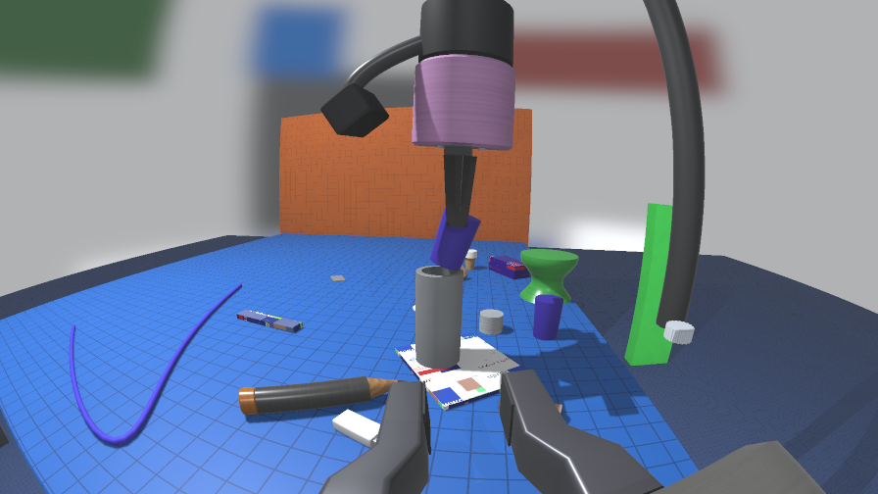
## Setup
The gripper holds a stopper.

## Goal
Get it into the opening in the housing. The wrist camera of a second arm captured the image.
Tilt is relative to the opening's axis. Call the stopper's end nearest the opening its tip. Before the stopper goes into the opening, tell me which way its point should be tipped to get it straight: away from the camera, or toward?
Toward
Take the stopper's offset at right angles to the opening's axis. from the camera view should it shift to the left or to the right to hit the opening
to the left
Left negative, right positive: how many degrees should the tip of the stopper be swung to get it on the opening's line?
18°
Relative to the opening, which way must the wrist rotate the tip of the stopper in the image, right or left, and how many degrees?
Right, 18 degrees
